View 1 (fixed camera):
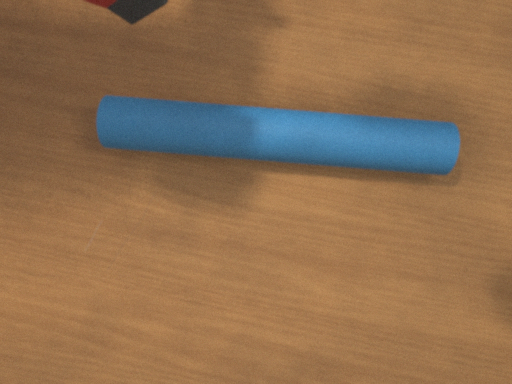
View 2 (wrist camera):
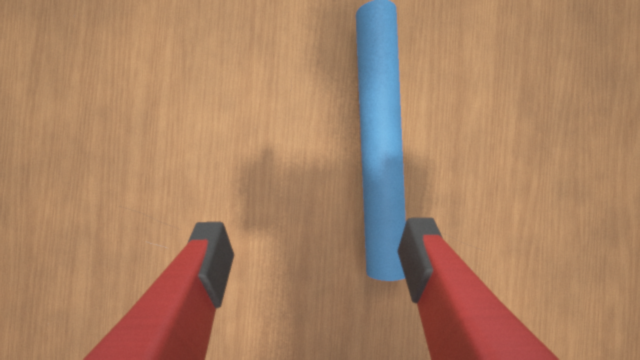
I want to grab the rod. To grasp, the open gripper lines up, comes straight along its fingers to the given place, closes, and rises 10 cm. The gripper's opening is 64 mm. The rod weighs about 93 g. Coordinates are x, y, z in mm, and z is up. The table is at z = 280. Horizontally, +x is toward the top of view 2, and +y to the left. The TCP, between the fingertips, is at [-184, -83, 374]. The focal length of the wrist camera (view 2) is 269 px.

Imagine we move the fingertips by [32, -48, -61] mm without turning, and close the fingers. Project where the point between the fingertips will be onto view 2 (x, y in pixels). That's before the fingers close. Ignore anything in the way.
[394, 163]

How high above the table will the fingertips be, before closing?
33 mm

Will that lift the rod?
No
